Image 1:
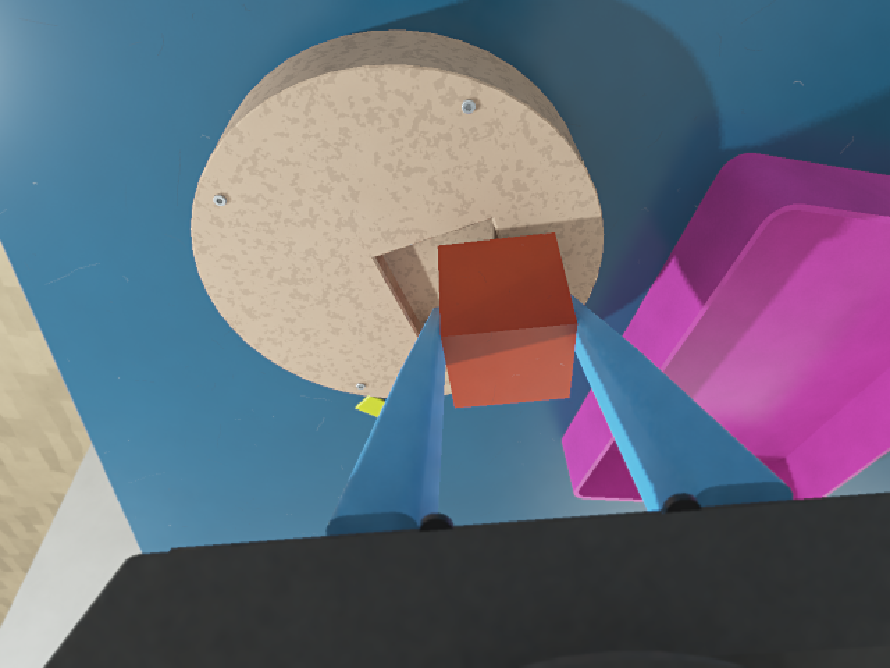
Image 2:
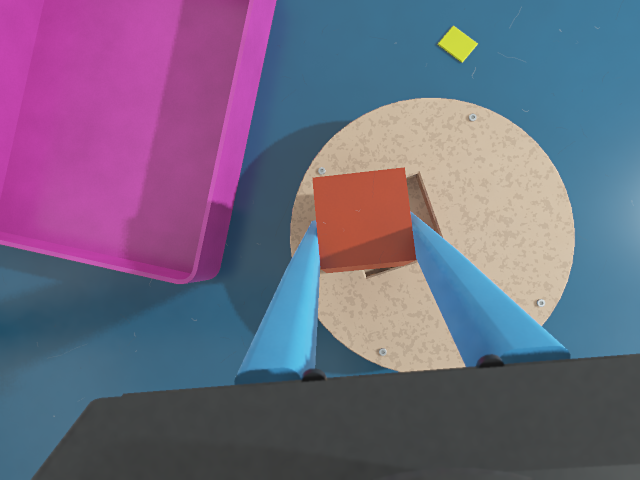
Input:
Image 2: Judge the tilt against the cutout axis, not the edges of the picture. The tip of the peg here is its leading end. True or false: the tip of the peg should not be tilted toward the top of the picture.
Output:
False

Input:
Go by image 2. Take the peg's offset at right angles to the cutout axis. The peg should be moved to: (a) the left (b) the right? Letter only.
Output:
b

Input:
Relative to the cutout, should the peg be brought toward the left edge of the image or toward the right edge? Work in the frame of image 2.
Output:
It should be brought toward the right edge.

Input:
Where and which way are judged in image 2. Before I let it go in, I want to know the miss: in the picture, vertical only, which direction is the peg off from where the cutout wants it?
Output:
Down

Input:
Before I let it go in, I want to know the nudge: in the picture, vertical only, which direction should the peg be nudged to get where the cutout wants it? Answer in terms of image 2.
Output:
Up

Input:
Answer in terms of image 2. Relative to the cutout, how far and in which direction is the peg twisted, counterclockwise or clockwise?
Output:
It's twisted 12.8° clockwise.
